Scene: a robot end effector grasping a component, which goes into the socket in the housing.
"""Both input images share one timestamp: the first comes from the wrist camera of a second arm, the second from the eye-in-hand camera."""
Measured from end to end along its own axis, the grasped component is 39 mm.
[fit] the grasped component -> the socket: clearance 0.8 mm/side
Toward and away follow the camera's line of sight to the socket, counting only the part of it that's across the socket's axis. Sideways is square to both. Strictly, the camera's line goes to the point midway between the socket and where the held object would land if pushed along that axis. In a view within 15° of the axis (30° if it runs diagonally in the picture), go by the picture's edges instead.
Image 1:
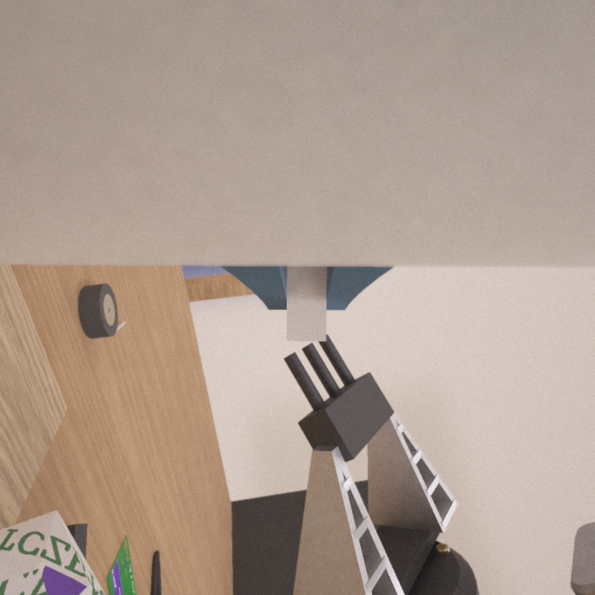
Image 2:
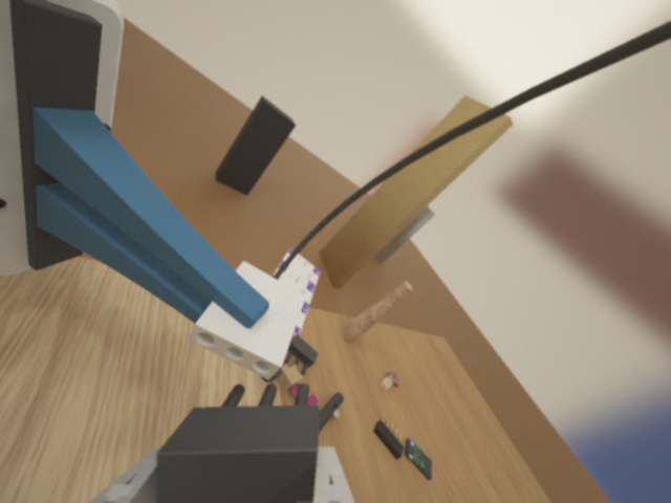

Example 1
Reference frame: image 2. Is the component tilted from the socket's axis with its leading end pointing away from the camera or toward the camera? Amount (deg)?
away, 32.3°

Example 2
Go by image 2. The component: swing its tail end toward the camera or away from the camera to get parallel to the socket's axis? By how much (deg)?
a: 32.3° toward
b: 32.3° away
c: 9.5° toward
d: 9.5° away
b

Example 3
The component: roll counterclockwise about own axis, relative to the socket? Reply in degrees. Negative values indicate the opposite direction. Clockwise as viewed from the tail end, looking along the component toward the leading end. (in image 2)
+33.9

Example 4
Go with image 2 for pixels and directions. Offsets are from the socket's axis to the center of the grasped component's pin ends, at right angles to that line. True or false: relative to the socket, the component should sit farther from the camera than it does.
False
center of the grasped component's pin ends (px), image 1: [306, 345]
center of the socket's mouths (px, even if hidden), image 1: [306, 334]
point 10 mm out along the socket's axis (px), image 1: [306, 364]
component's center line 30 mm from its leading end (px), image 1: [349, 417]
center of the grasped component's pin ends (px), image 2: [271, 389]
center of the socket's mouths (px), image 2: [234, 353]
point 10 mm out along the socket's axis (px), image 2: [221, 377]
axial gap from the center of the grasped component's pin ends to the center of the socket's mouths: 6.3 mm
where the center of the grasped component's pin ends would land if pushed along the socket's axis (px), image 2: [276, 374]
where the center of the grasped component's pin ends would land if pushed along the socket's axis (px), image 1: [306, 328]

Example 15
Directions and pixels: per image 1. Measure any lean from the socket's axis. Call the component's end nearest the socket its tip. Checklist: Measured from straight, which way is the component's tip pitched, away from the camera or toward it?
The tip is pitched 9.7° away from the camera.

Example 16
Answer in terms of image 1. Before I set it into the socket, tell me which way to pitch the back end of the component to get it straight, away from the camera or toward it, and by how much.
Away from the camera by 9.7°
